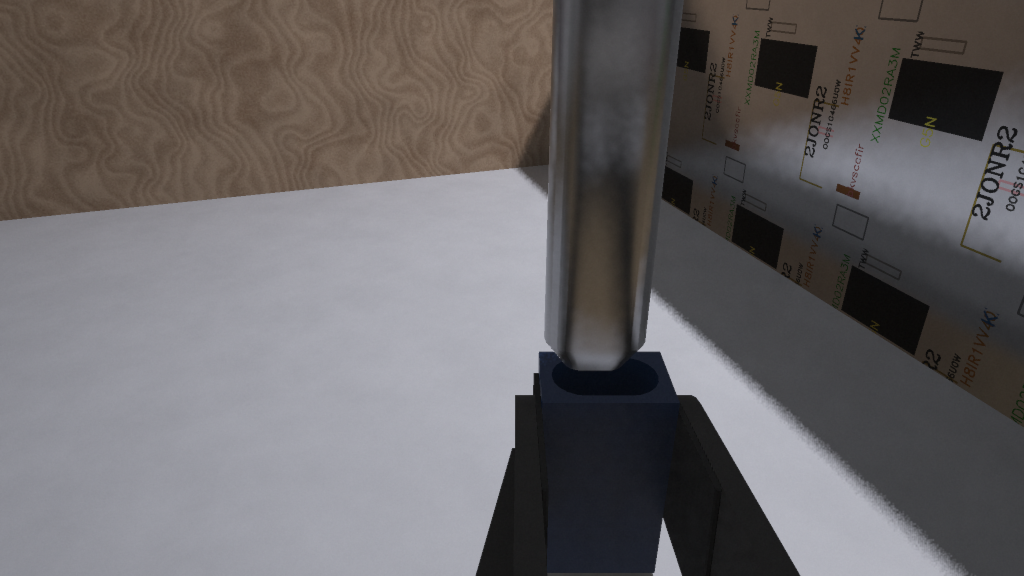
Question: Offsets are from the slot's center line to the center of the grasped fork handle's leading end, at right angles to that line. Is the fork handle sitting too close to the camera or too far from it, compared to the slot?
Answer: Too close
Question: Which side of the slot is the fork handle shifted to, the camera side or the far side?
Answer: The camera side, 5.9 mm.
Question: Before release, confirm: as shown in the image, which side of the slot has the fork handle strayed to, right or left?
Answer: Left
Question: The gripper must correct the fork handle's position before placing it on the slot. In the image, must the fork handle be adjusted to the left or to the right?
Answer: To the right
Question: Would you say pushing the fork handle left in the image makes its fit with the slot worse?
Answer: Yes
